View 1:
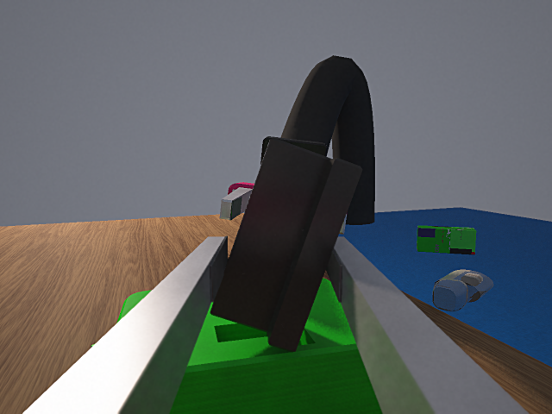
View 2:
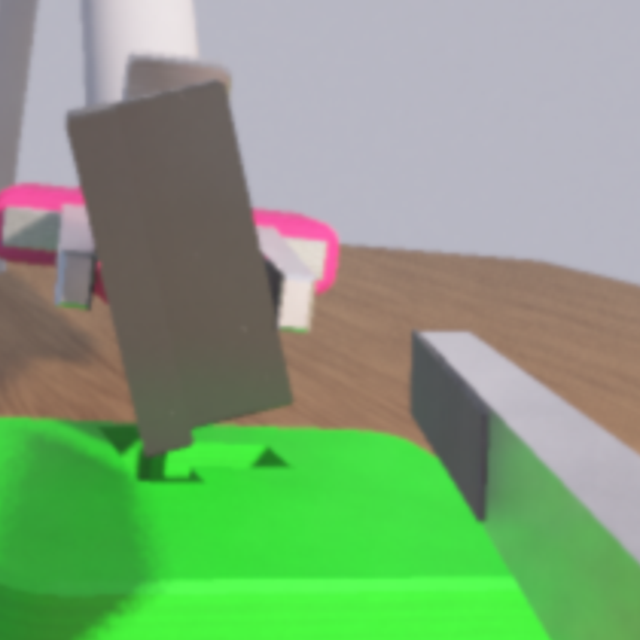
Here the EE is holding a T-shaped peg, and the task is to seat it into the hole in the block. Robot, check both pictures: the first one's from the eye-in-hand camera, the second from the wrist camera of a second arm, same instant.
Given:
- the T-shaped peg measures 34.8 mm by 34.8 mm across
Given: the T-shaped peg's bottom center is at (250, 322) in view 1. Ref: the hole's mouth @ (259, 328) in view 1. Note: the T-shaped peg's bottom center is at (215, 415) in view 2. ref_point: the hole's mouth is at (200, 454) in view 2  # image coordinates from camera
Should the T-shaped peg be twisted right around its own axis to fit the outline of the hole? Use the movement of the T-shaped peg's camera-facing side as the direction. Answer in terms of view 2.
yes
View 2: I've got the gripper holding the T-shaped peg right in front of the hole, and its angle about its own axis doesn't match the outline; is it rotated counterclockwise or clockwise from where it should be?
It's rotated 11.6° clockwise from where it should be.
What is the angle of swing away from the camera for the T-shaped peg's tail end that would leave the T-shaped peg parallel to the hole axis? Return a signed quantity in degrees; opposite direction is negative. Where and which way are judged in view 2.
5.2
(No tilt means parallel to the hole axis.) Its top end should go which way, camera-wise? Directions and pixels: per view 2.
Away from the camera.
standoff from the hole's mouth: 7 mm
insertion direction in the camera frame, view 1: [0.01, 0.99, 0.13]
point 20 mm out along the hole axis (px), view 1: (259, 284)
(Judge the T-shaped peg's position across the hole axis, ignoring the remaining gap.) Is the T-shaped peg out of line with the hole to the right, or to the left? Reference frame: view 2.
right
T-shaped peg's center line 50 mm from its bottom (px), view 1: (291, 208)
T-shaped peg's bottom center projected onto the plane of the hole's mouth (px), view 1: (251, 337)
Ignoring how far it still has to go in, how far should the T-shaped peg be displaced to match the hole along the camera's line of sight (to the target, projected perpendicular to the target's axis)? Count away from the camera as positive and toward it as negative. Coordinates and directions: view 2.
-9 mm
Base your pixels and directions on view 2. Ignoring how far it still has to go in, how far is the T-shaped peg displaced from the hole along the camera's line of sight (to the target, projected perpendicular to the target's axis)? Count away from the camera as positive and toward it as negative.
+9 mm
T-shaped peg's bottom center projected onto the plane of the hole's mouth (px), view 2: (211, 444)
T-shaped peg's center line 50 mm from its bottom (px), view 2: (166, 202)
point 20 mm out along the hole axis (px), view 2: (211, 365)
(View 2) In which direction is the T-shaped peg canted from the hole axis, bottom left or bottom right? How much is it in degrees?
right, 19.4 degrees
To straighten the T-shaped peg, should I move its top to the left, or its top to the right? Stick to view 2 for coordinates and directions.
Top to the right
